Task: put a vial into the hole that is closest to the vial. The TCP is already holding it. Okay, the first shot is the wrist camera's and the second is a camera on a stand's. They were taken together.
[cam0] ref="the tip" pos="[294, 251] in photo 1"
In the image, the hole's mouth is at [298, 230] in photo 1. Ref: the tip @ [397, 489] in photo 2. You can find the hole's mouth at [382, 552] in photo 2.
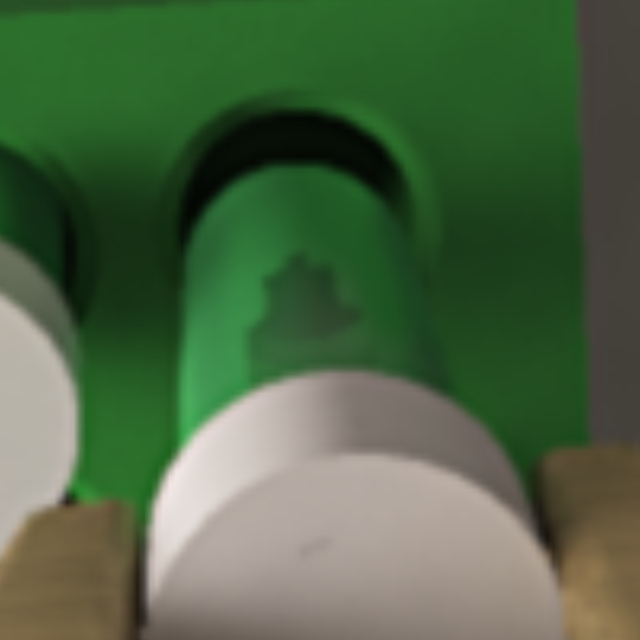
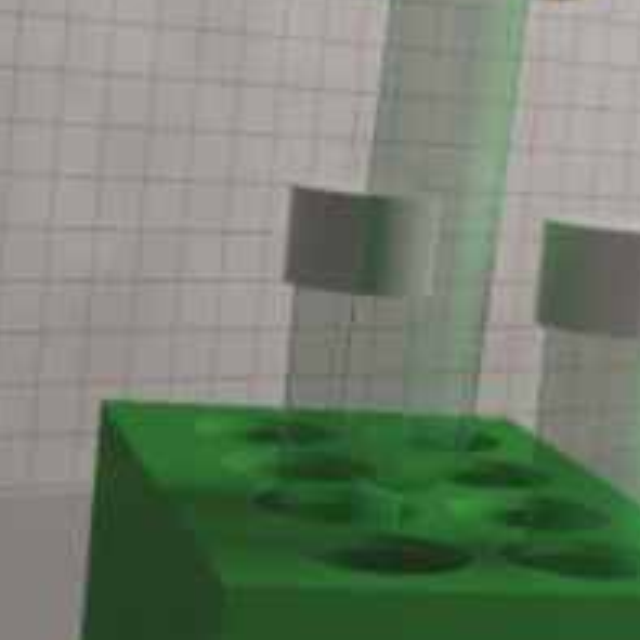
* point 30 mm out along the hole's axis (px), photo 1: [330, 331]
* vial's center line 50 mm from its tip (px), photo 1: [326, 457]
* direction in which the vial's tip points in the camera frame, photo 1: [-0.10, -0.30, 0.95]
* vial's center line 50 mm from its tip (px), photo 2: [446, 101]
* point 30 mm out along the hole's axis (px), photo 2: [404, 321]
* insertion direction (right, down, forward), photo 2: [-0.10, 0.99, 0.08]
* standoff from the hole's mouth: 8.4 mm
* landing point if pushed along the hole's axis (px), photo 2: [391, 553]
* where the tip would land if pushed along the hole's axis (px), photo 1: [286, 226]
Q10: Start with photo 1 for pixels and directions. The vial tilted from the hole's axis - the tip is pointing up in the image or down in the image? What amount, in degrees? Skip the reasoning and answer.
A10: 0°
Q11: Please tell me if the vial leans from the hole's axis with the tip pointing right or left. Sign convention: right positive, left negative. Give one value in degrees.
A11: 2
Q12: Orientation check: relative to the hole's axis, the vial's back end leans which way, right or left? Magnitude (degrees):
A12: left, 2°
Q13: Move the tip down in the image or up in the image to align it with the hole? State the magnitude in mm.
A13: down, 0.4 mm
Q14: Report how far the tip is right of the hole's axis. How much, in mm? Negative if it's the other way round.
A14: -1.0
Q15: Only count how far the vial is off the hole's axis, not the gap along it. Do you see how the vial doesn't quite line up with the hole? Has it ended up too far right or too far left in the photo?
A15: It's ended up too far left.
